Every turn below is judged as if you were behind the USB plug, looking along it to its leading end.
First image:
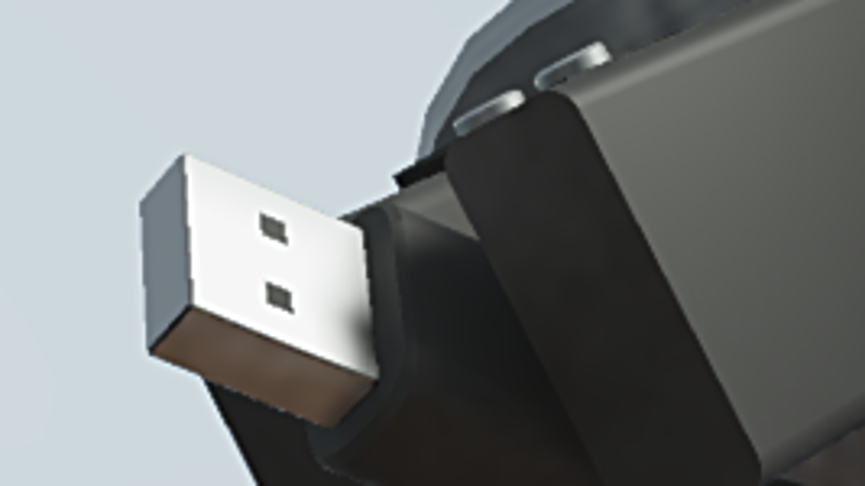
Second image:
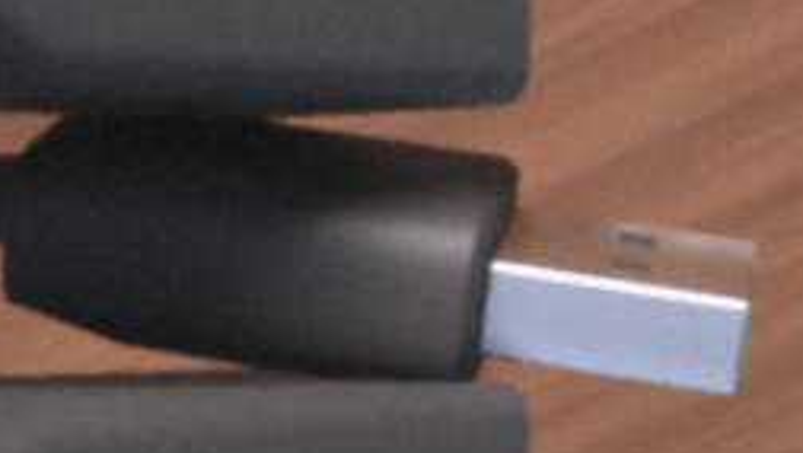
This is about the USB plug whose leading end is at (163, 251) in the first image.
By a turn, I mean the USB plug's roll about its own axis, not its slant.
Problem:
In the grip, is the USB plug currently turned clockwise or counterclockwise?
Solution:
Clockwise
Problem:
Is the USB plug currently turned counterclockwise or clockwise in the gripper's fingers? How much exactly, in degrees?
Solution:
14° clockwise
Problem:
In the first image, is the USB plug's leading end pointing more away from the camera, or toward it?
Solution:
Toward
